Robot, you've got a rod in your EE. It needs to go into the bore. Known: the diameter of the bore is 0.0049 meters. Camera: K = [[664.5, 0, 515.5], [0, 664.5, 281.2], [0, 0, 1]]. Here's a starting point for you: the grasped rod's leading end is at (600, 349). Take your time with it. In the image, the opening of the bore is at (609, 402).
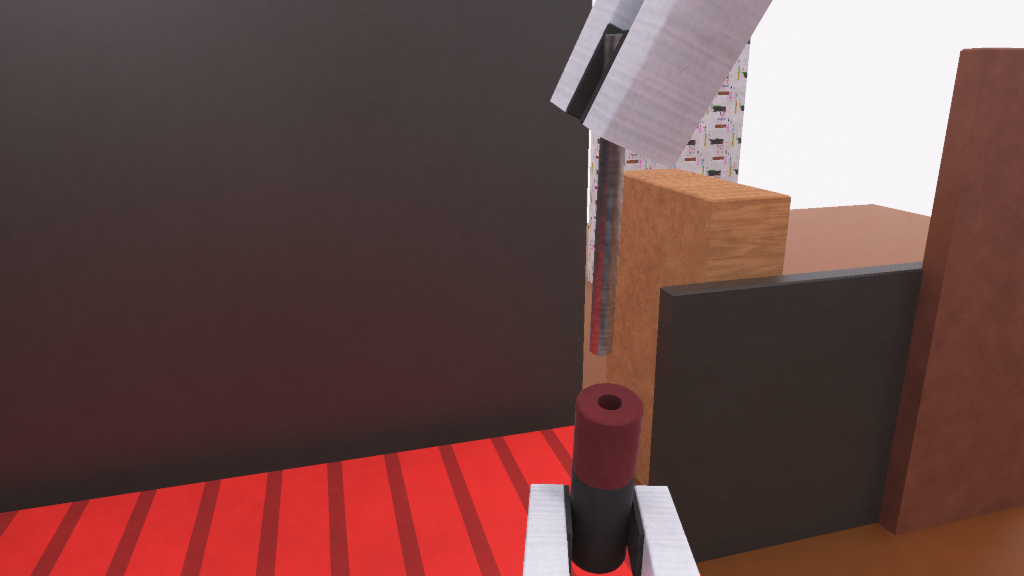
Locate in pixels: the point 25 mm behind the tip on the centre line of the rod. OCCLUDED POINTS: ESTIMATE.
(607, 227)
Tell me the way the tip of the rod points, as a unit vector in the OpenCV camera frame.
[0.00, 0.90, 0.43]
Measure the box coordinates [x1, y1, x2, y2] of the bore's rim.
[597, 394, 622, 410]
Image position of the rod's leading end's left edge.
(589, 348)
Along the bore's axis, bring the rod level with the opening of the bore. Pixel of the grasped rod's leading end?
(597, 396)
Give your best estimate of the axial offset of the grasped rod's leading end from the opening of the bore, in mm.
11.0
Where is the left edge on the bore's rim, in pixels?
(597, 400)
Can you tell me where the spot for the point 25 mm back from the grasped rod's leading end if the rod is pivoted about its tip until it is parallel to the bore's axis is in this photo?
(610, 229)
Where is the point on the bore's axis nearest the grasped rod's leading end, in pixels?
(614, 355)
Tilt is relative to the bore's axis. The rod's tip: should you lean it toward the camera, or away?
away
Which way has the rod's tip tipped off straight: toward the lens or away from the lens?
Toward the lens, by 2°.
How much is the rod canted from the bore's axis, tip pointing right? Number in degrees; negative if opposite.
1
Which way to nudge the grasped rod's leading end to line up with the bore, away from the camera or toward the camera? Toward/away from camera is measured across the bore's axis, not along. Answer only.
toward
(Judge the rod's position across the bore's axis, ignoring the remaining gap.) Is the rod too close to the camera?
No.
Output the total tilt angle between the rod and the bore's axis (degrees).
3
